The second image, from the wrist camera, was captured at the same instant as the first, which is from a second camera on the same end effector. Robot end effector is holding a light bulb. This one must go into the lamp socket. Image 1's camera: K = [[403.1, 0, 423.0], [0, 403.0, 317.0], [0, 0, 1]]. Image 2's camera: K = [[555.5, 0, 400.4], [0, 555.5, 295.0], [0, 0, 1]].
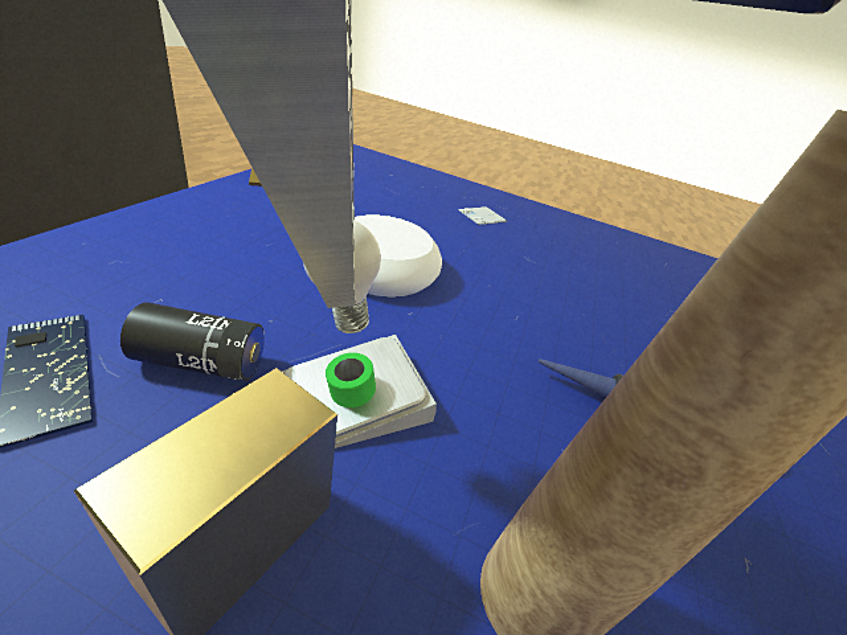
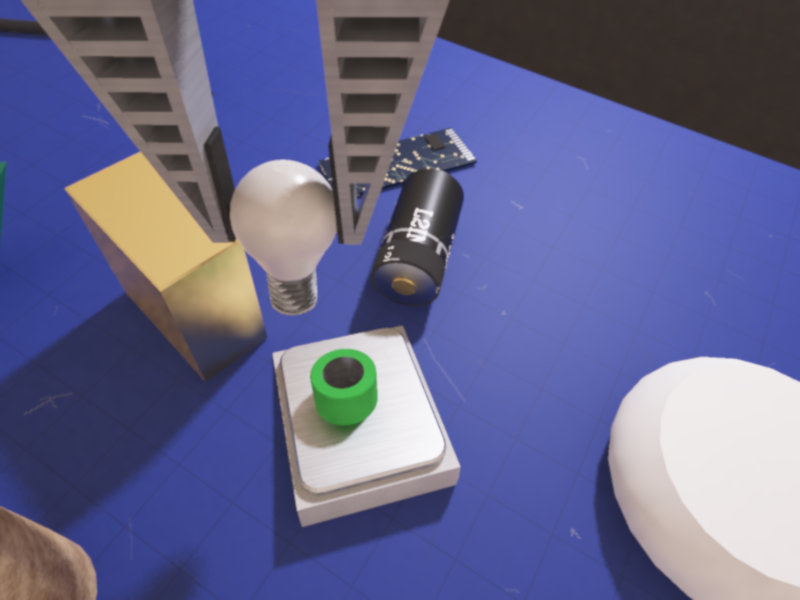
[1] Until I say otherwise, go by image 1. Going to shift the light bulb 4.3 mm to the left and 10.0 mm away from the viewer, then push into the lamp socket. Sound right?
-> No. Tilt the light bulb's rear end 3.5 degrees toward the viewer, pivoting on its leading end. Then make that move, and guide it straight in.
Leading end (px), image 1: (352, 323)
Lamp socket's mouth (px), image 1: (349, 369)
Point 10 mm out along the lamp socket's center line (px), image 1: (346, 353)
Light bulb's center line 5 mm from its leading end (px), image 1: (350, 312)
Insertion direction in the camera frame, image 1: [0.01, 0.74, 0.67]
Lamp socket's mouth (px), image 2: (343, 372)
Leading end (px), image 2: (294, 300)
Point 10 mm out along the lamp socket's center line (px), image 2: (340, 350)
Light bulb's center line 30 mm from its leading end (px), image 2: (284, 200)
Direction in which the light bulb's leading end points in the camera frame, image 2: [-0.06, 0.73, 0.68]
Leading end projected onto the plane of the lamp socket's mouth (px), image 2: (310, 386)
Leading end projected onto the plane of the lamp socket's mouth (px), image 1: (363, 385)
